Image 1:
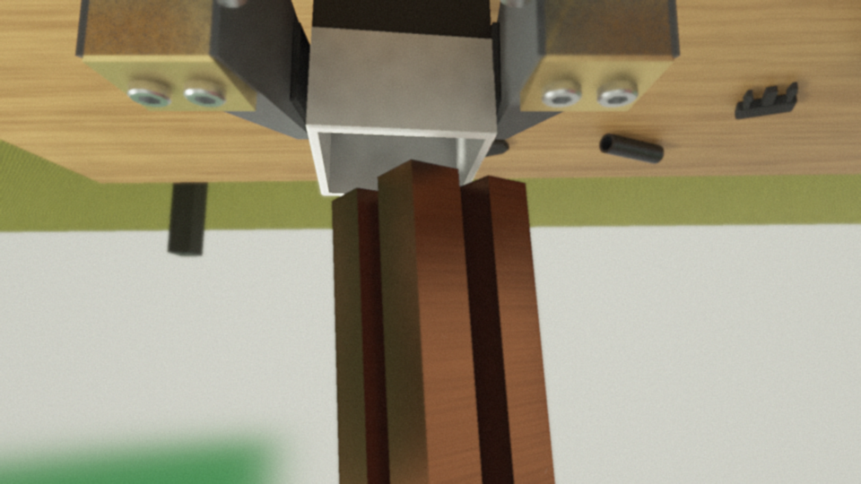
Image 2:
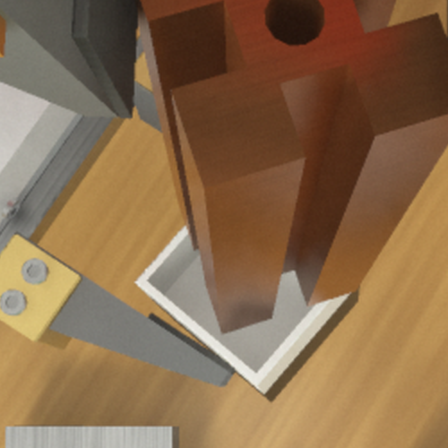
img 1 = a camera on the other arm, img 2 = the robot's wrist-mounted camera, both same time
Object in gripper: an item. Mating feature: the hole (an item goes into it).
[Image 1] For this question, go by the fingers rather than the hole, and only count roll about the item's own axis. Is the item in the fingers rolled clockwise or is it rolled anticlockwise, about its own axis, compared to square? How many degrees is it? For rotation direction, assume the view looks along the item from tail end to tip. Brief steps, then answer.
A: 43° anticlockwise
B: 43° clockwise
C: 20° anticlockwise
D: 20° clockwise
Across its tip, its midline runs from [366, 182] to [477, 200]
Square in the fingers, that would run from [385, 175] to [459, 204]
So it's rolled about 20° anticlockwise
Final answer: C

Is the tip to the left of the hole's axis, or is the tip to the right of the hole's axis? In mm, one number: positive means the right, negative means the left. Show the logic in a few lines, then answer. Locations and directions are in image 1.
Tip at [426, 191], hole at [397, 169]
Gap along the axis ≈ 4.8 mm
Pushed straight in, it lands at [426, 171]
Its miss has a component of 28.4 px to the right
Scale that way ≈ 4.6 px/mm
Offset = 28.4 / 4.6 = 6.2 mm
Final answer: 6.2

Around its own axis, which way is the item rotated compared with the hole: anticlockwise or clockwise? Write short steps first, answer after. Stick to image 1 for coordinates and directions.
Across its tip, its midline runs from [366, 182] to [477, 200]
Matched to the hole, that would run from [356, 193] to [494, 190]
So it's rolled about 31° clockwise
Final answer: Clockwise

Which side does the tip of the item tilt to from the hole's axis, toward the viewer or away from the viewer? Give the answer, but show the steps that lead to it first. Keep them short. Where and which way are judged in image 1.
Tip at [426, 191]
50 mm back along its center line: [441, 434]
If it were straight, that would be at [429, 438]
The difference has a component of 2.2 px away from the viewer
At about 0.55 px/mm, that's 2.2 / 0.55 = 4.0 mm
Its tail end leans asin(4.0 / 50) = 5° that way, so its tip points toward the viewer
Final answer: Toward
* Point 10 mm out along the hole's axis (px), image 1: [397, 213]
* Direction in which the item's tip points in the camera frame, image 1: [-0.06, -0.98, 0.19]
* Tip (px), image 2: [267, 246]
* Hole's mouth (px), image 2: [248, 272]
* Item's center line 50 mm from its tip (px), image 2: [275, 180]
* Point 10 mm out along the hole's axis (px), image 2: [244, 262]
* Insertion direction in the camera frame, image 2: [0.00, 0.14, 0.99]
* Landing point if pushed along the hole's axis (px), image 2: [268, 251]

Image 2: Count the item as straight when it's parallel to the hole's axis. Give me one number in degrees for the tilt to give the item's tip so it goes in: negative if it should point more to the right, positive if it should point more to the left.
-5°

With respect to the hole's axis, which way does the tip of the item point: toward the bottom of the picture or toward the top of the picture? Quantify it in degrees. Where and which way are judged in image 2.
0°

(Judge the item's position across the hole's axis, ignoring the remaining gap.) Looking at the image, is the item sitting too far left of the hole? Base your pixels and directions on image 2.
No

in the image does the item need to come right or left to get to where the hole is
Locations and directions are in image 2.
left
